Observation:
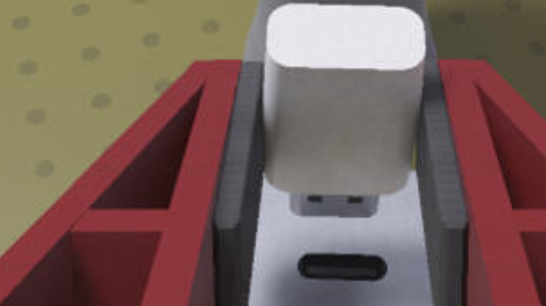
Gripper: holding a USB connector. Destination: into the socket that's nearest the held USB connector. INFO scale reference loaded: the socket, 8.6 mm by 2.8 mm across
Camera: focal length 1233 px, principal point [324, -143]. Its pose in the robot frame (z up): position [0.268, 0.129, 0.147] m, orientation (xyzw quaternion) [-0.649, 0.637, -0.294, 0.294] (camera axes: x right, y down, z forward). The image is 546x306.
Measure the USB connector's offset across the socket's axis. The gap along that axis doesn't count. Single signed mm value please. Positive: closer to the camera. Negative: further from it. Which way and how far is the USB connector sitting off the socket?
-2.2
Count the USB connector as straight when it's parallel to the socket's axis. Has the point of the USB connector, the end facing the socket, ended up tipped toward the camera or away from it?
Away from it
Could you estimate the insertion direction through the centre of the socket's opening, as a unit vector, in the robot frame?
[0.00, 0.00, -1.00]
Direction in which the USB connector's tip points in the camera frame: [-0.03, 0.73, 0.69]
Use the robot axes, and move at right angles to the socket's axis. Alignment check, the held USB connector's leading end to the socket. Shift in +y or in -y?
-y
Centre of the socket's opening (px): [342, 266]
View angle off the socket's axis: 31 degrees
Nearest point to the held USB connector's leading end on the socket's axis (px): [343, 228]
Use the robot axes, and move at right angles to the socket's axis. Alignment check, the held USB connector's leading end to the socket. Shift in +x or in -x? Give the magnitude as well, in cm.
-x, 0.23 cm
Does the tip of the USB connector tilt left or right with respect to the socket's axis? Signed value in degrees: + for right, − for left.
-1
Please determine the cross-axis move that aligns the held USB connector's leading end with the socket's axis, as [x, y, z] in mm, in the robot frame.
[-2.3, -0.9, 0.0]
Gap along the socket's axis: 0.66 cm
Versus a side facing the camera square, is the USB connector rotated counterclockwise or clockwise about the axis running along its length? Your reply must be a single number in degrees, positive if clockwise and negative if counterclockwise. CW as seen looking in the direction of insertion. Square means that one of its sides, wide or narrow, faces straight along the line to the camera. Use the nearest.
-4
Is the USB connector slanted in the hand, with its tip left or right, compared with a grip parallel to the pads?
Left
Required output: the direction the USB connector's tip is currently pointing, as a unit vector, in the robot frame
[0.04, 0.03, -1.00]
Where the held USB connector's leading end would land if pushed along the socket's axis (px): [332, 245]
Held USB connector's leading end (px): [333, 206]
